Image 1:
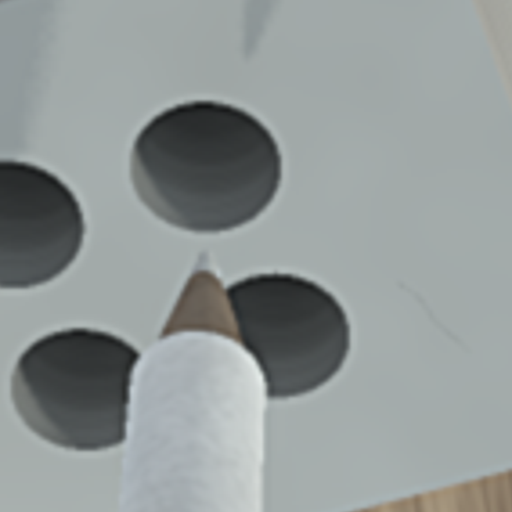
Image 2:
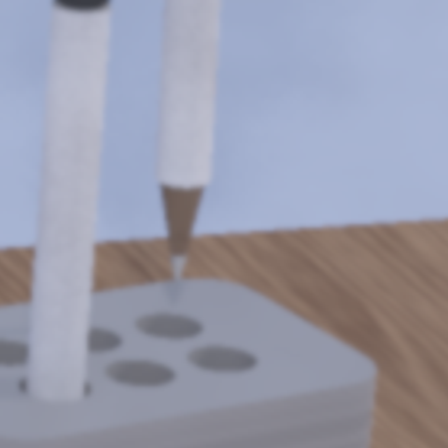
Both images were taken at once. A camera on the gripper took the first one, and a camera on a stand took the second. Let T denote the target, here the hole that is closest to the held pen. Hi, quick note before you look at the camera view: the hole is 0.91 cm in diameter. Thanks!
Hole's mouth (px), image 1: (205, 167)
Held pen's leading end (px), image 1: (206, 255)
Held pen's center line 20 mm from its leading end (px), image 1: (193, 457)
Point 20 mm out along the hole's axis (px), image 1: (200, 355)
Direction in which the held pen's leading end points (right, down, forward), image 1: [0.13, -0.42, 0.90]
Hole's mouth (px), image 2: (168, 326)
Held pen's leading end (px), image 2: (177, 278)
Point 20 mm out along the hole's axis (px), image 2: (180, 180)
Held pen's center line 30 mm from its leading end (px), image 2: (189, 55)
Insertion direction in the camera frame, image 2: [-0.07, 0.96, 0.26]
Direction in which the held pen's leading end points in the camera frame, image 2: [-0.05, 0.96, 0.26]
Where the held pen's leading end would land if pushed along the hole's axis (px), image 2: (173, 330)
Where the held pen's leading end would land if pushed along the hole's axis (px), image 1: (208, 191)
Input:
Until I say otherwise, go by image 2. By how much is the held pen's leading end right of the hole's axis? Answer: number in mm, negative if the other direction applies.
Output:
+1
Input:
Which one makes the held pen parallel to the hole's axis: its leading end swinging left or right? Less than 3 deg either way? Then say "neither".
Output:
neither
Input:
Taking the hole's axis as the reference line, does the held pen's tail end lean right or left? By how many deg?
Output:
Left, 1 deg
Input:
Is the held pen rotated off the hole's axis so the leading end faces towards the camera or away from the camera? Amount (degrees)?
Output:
0 deg
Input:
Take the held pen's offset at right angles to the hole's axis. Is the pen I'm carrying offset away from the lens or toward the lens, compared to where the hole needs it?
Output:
It's offset toward the lens.
